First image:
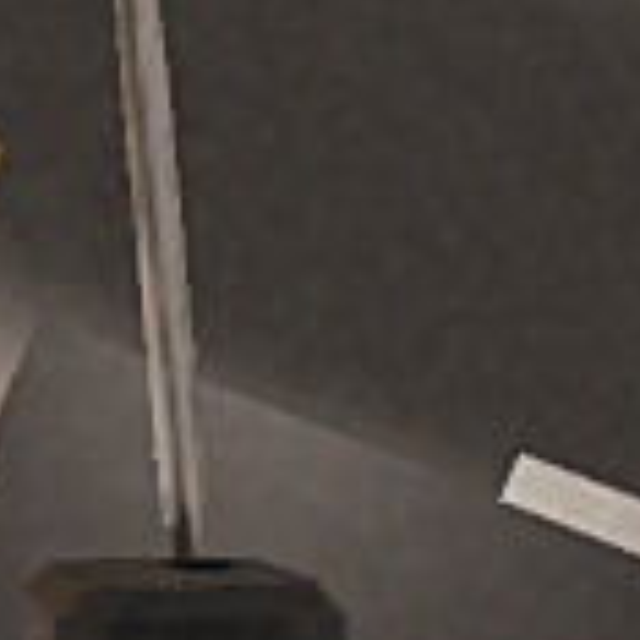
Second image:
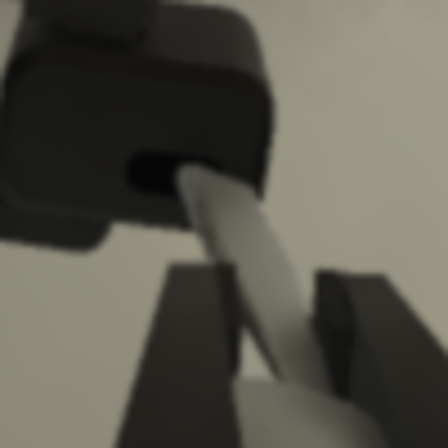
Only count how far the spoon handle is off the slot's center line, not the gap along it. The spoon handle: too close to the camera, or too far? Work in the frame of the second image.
Too far

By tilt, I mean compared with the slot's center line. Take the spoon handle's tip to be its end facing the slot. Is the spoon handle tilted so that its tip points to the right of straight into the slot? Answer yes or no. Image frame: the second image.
no

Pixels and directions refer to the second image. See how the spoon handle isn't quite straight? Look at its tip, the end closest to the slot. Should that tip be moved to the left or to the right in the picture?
Right

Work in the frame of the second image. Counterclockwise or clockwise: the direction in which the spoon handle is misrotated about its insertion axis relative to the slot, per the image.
clockwise

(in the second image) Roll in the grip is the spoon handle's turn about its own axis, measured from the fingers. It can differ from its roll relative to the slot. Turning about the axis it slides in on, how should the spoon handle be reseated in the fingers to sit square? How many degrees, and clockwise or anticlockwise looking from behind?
18.8 degrees anticlockwise

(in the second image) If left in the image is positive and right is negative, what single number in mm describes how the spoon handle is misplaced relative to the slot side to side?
-4.8 mm

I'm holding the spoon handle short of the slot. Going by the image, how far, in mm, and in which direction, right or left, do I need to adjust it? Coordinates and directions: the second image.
4.8 mm, left

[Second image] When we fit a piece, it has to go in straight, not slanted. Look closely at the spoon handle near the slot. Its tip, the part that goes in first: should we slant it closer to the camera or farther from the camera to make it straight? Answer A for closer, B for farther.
A

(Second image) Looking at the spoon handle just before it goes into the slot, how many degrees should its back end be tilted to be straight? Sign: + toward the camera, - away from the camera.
-3.5°
